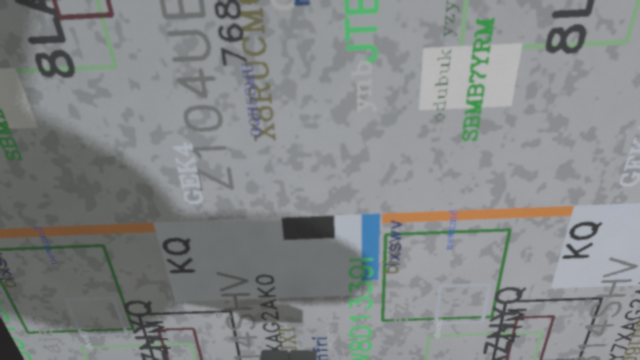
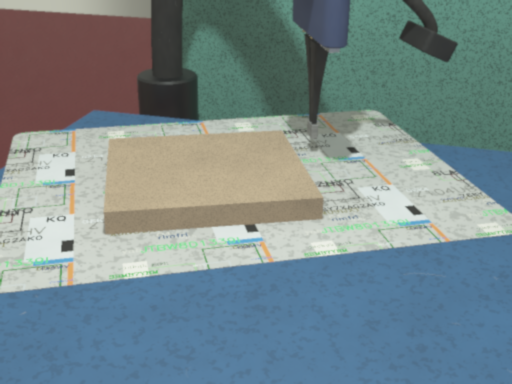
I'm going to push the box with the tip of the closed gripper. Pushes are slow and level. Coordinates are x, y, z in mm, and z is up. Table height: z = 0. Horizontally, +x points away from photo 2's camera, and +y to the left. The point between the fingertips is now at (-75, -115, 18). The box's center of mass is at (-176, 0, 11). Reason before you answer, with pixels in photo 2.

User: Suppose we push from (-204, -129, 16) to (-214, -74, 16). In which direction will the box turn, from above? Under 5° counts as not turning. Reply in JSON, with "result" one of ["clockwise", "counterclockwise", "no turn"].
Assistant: Center of mass: (205, 175)
Path: (336, 183) to (280, 187)
Looking along the push, its line passes 50 mm left of the center of mass.
Pushing on the left turns it clockwise.
Answer: {"result": "clockwise"}
